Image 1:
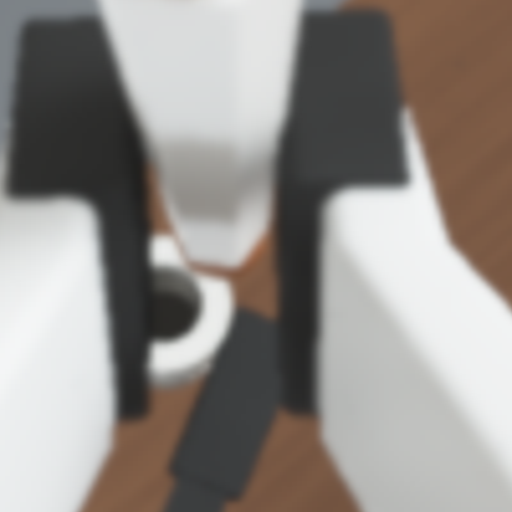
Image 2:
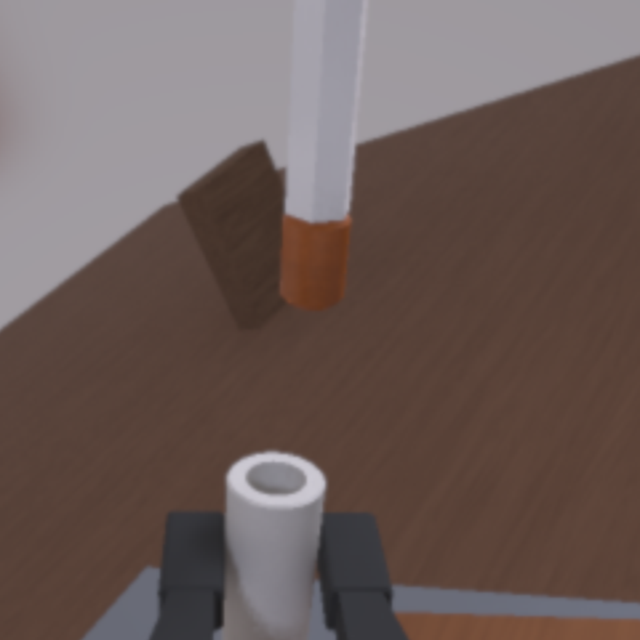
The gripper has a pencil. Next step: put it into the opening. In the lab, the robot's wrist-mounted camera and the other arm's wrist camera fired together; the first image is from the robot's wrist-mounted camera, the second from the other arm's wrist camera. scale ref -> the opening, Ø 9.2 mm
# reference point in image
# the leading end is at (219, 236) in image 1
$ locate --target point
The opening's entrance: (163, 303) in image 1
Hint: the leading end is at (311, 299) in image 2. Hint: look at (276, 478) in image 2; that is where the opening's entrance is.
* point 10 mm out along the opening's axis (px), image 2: (280, 419)

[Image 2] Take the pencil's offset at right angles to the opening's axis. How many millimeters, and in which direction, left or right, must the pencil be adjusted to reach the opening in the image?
3 mm, left

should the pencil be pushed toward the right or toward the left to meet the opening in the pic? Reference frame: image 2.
toward the left

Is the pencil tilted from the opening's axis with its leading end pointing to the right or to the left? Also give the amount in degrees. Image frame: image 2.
right, 1°
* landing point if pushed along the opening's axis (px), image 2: (298, 457)
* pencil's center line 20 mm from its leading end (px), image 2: (322, 143)
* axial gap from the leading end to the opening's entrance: 25 mm
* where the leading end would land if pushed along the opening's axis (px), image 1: (214, 267)
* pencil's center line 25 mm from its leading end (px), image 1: (216, 203)

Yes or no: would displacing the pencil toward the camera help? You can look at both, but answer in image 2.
Yes

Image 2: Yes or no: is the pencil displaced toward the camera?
No
